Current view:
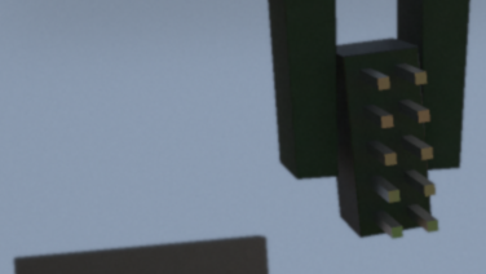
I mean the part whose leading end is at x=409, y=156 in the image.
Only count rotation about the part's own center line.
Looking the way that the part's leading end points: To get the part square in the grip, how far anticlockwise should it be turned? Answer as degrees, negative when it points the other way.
5
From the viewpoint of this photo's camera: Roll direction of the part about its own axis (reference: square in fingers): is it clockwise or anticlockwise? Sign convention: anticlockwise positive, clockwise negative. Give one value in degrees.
5
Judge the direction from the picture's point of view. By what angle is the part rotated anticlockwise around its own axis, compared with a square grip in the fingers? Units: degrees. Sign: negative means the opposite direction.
5
